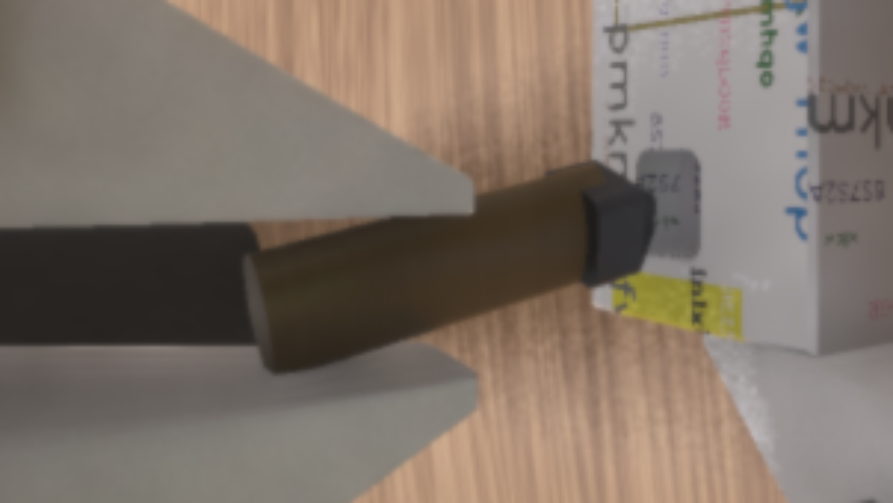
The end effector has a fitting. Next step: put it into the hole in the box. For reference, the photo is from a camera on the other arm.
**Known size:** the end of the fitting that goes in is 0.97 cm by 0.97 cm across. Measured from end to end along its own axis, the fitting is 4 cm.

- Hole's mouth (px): (666, 204)
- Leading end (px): (641, 208)
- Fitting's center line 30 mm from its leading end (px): (365, 289)
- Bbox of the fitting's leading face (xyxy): [627, 179, 656, 236]
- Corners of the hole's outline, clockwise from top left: (635, 148), (701, 149), (701, 264), (635, 254)
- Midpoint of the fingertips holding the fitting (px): (450, 283)
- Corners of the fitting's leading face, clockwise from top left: (629, 179), (656, 196), (654, 236), (627, 219)
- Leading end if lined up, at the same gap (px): (650, 204)
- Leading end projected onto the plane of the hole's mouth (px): (657, 207)
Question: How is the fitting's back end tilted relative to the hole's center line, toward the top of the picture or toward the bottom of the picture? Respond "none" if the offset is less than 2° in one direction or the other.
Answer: Down
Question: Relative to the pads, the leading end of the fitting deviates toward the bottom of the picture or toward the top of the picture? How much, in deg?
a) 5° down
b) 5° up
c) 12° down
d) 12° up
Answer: d
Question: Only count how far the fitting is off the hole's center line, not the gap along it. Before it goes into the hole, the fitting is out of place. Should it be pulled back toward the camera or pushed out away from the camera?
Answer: Pulled back
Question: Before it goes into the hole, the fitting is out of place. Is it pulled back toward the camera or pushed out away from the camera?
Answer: Pushed out
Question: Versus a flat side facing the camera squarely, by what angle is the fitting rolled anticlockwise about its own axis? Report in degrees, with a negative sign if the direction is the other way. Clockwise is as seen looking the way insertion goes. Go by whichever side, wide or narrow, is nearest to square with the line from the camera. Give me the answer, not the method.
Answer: -32
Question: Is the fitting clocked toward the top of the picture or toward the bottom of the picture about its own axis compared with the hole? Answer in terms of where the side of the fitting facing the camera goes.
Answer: Down
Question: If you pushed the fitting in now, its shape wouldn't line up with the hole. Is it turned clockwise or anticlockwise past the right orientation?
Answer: It's turned clockwise past it.
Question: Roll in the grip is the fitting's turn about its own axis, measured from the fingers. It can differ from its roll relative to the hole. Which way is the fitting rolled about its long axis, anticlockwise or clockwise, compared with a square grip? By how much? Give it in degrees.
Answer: Clockwise, 20°
